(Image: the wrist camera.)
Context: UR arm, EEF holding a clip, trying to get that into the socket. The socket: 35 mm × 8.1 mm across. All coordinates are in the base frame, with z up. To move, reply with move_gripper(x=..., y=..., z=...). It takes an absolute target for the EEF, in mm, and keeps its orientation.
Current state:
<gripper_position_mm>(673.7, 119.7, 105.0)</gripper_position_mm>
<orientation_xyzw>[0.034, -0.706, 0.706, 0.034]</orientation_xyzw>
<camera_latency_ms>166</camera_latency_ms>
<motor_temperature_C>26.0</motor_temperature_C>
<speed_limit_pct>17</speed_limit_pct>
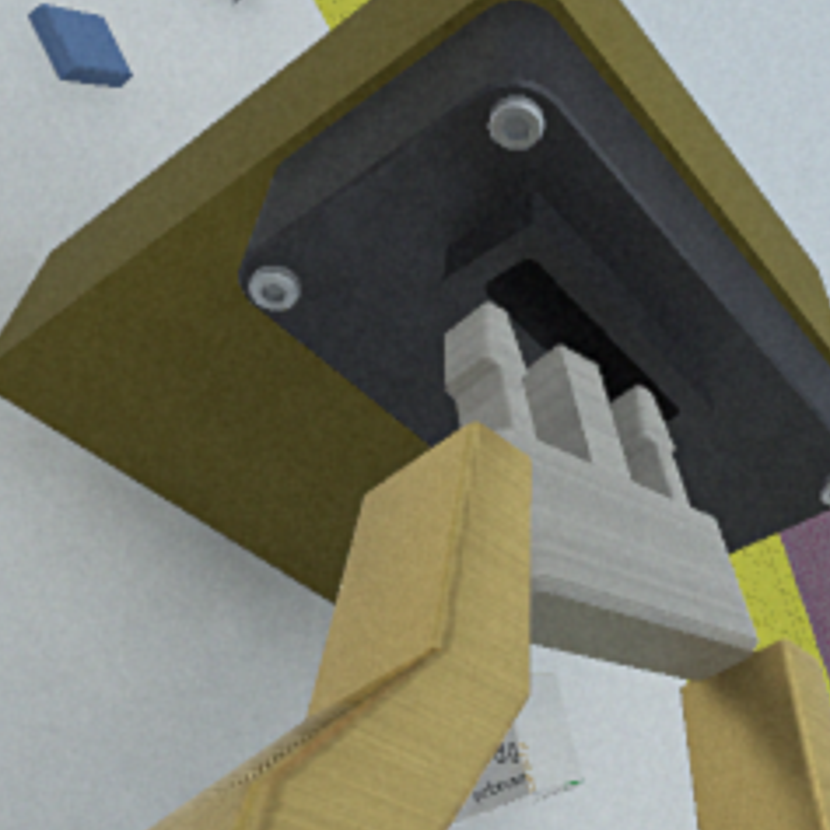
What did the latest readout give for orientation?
[0.034, -0.706, 0.706, 0.034]
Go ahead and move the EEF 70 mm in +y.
move_gripper(x=673.7, y=189.7, z=105.0)
